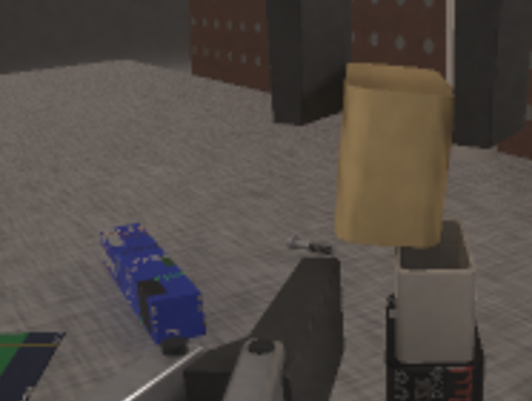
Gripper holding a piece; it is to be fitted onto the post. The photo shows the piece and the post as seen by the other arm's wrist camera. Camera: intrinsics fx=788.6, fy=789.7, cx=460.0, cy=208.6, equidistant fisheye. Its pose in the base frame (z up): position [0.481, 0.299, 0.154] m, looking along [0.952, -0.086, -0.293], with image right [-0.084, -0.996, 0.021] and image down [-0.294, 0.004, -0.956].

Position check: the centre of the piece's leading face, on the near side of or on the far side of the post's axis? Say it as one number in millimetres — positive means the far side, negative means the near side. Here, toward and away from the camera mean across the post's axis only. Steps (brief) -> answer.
Bottom at (383, 214), post at (432, 243)
Gap along the axis ≈ 3.7 mm
Pushed straight on, it lands at (383, 229)
Its miss has a component of 13.5 px to the far side
Scale that way ≈ 1.4 px/mm
Offset = 13.5 / 1.4 = 9.6 mm
=> 9.6
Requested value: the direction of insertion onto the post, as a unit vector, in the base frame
[0.00, 0.00, -1.00]
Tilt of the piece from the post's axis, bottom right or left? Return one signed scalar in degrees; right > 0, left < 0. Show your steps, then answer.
Bottom at (383, 214)
30 mm back along its center line: (396, 90)
If it were straight, that would be at (383, 89)
The difference has a component of 13.0 px right
At about 4.36 px/mm, that's 13.0 / 4.36 = 3.0 mm
Its top leans asin(3.0 / 30) = 6° that way, so its bottom points left
=> -6
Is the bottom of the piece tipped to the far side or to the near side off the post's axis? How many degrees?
0 degrees
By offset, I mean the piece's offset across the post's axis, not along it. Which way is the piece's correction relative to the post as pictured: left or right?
Right
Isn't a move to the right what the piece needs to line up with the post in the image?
Yes
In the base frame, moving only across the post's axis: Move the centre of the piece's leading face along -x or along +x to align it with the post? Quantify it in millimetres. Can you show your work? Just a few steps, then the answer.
Move right ≈ 11.4 mm, along [-0.02, -1.00, 0.00]
Move to the far side ≈ -9.7 mm, along [1.00, -0.02, 0.00]
x: 11.4 × -0.02 + -9.7 × 1.0 = -9.9 mm
=> -x, 9.9 mm
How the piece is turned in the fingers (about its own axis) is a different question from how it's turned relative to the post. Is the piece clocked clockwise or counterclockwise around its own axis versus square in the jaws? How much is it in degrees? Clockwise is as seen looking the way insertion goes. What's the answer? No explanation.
Counterclockwise, 32 degrees
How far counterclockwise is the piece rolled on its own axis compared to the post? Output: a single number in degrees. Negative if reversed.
4
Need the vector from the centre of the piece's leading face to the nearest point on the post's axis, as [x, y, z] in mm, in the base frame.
[-9.9, -11.2, 0.0]
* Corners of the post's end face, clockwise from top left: (394, 218), (462, 217), (477, 273), (395, 274)
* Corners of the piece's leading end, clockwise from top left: (335, 186), (422, 192), (442, 250), (334, 243)
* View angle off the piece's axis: 72 degrees
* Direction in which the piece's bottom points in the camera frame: [-0.12, 0.95, 0.28]
